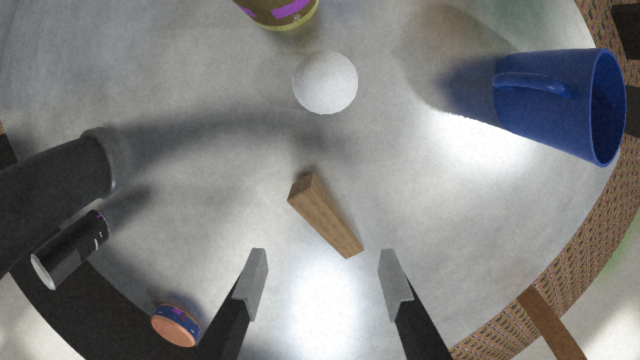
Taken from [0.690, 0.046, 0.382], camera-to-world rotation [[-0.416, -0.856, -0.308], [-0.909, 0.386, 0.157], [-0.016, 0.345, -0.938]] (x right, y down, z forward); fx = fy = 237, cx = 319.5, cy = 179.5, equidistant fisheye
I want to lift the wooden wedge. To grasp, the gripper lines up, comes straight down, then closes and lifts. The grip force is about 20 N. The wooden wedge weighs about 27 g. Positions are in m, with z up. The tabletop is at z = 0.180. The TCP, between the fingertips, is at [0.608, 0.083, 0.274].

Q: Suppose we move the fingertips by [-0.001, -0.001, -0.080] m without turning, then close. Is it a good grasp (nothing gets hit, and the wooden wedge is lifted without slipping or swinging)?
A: Yes

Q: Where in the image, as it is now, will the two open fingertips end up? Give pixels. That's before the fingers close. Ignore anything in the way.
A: [287, 203] and [362, 203]

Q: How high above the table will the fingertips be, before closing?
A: 0.015 m

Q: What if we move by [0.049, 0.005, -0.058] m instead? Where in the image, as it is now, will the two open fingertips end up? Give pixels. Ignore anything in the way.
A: [247, 163] and [334, 163]

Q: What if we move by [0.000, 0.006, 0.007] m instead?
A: [256, 269] and [371, 271]
